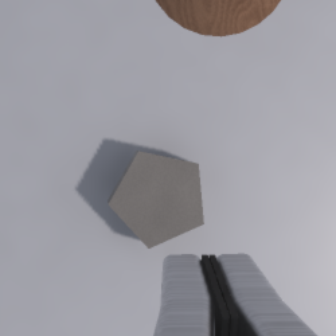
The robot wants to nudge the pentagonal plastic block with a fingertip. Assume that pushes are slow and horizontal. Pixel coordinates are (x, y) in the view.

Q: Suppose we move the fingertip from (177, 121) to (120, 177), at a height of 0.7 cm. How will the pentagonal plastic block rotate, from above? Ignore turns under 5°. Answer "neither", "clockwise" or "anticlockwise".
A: anticlockwise
